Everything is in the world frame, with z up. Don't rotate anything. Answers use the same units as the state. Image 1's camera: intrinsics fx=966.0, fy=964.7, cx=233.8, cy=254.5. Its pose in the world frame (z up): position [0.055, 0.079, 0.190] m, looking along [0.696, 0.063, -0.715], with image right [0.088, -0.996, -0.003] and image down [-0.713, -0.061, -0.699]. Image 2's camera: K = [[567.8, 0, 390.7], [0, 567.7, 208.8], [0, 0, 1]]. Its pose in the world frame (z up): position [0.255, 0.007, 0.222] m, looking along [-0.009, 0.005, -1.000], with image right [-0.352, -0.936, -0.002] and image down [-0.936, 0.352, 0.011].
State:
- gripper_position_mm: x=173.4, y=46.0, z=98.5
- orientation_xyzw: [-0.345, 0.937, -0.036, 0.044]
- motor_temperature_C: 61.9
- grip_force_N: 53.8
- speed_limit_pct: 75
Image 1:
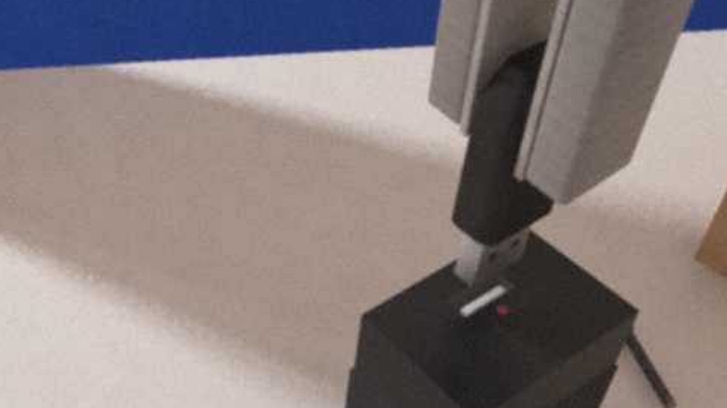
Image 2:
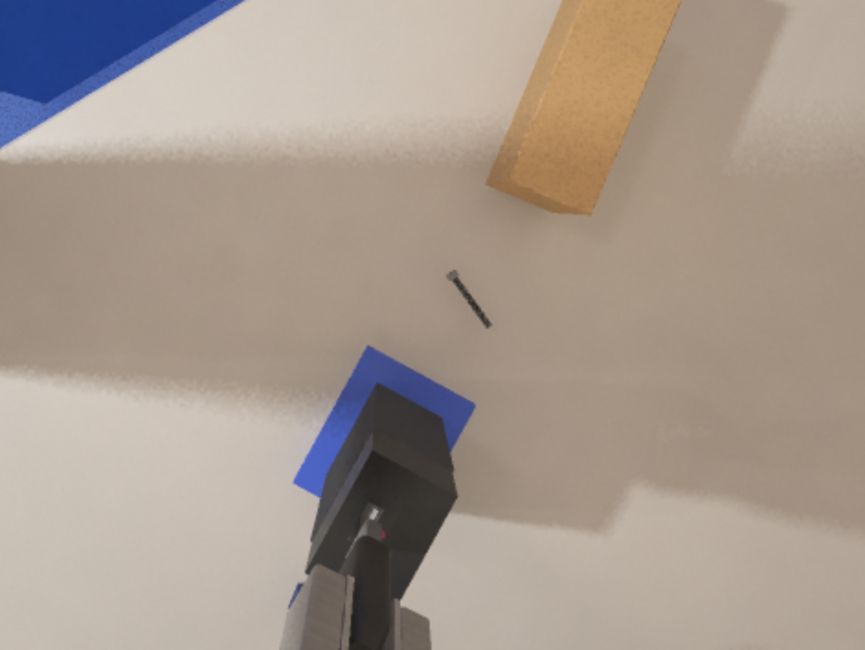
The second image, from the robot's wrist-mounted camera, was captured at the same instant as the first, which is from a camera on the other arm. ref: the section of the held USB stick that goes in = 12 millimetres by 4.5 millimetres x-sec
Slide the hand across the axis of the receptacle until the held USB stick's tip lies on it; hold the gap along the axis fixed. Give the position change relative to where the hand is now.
x=0.0, y=0.0, z=0.0
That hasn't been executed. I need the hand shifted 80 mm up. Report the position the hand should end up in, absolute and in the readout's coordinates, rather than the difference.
x=173.4, y=46.0, z=178.5
